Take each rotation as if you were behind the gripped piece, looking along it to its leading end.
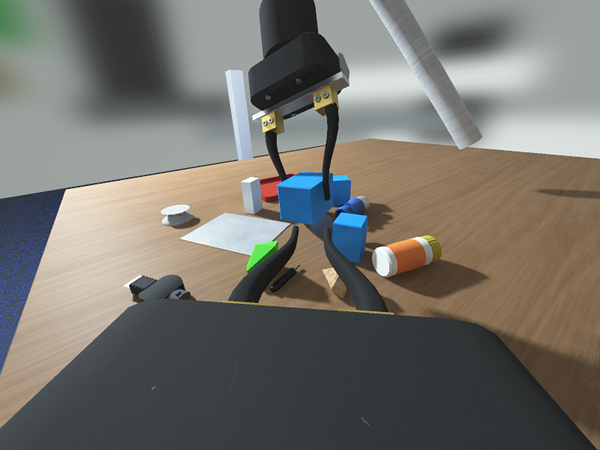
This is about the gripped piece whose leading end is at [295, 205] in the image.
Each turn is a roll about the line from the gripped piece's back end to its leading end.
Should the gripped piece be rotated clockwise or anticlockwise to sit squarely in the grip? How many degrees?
Clockwise, 17 degrees
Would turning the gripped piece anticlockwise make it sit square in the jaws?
No
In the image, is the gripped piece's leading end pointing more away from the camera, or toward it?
Toward
